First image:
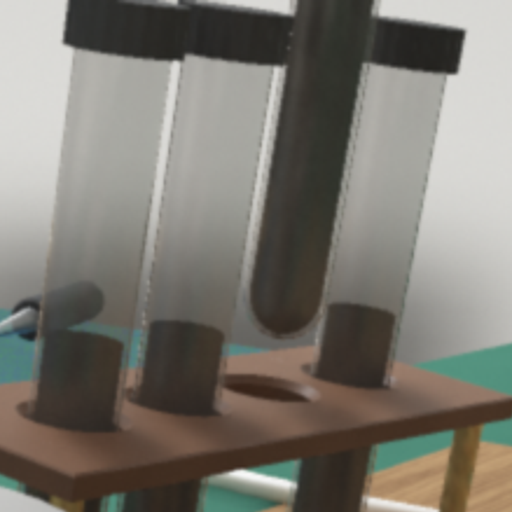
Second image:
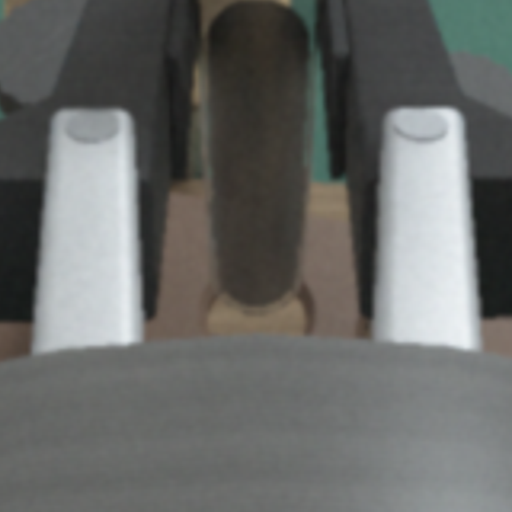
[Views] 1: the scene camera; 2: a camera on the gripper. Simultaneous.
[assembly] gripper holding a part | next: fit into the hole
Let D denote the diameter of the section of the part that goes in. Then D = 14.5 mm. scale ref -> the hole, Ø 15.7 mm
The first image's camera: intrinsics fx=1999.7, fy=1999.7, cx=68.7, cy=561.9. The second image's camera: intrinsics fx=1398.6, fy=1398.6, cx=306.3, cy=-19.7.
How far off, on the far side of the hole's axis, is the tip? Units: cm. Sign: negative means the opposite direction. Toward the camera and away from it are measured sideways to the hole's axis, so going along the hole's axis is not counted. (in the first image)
-0.02
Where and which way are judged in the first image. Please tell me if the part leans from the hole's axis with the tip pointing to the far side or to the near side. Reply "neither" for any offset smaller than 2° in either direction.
neither
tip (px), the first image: (278, 337)
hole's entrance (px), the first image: (267, 387)
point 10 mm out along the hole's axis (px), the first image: (277, 331)
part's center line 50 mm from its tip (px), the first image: (328, 39)
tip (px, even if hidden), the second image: (256, 288)
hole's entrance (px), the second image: (256, 312)
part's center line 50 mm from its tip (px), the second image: (257, 99)
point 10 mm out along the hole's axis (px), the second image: (256, 282)
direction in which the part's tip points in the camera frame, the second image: [-0.03, 0.64, 0.77]
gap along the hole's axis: 0.90 cm
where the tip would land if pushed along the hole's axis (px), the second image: (256, 315)
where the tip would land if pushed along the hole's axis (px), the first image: (269, 388)
